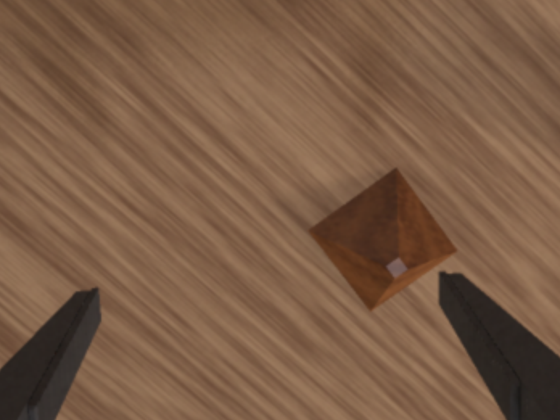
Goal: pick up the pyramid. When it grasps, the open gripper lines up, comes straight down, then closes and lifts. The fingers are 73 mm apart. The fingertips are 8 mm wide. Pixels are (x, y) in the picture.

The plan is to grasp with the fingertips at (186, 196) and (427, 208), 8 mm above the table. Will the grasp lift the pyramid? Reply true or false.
false
